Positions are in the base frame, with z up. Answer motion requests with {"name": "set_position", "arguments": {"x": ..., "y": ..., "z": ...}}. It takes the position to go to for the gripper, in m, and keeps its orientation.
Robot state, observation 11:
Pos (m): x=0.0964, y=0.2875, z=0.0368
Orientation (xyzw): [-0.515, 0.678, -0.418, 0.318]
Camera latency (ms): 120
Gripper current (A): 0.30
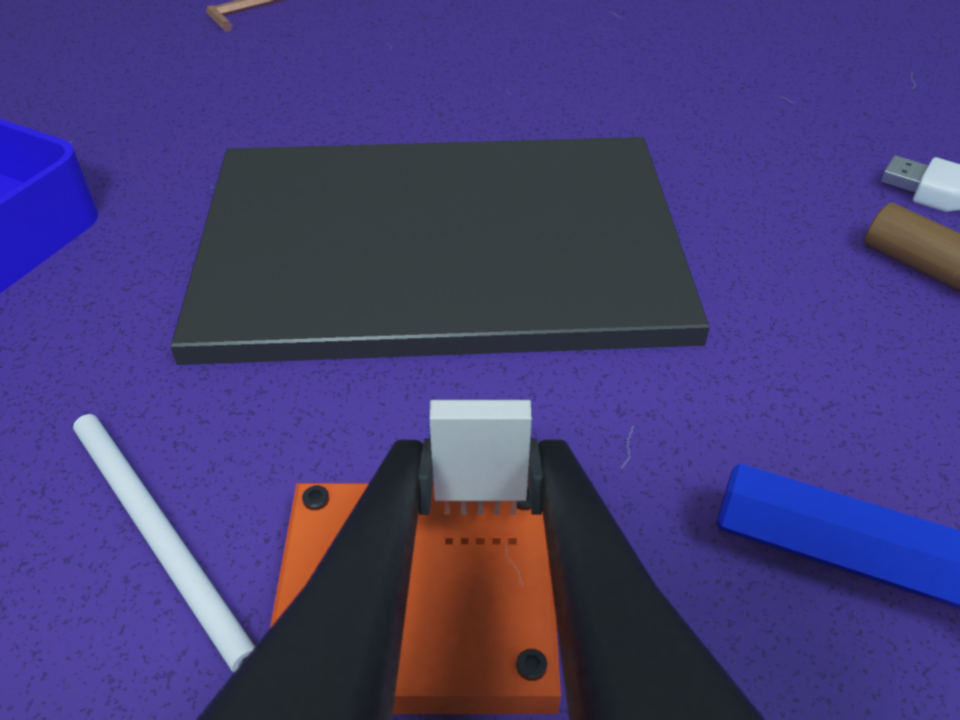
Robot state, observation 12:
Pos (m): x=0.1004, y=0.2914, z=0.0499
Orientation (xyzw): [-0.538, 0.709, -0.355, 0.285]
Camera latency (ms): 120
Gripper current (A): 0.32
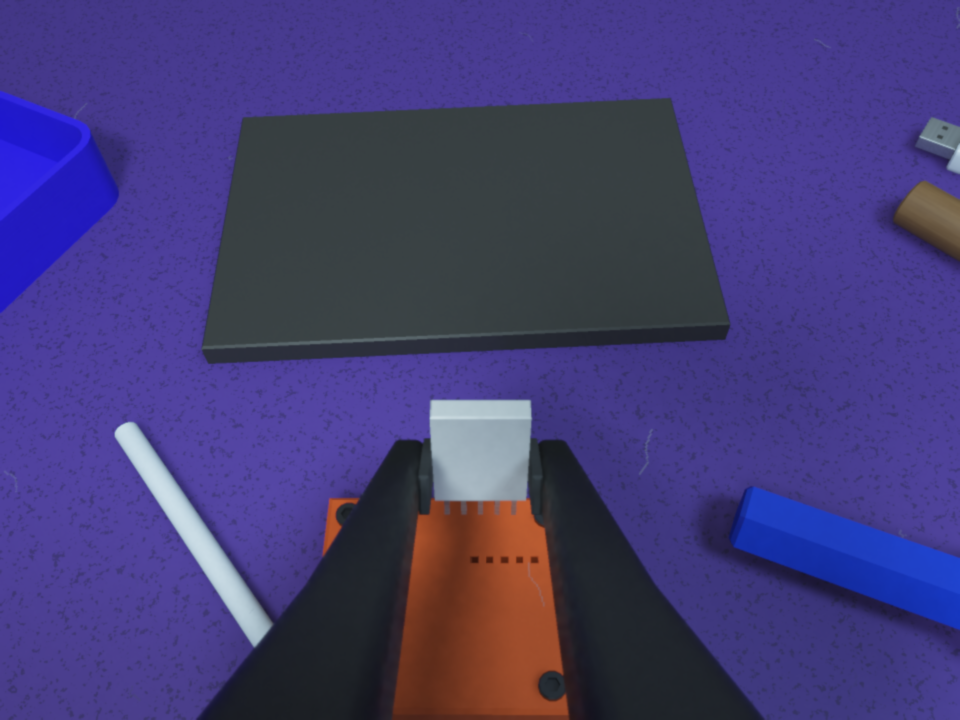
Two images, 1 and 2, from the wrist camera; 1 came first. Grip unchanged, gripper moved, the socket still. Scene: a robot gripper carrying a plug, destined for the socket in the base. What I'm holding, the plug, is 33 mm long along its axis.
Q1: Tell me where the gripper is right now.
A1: x=0.1004, y=0.2914, z=0.0499
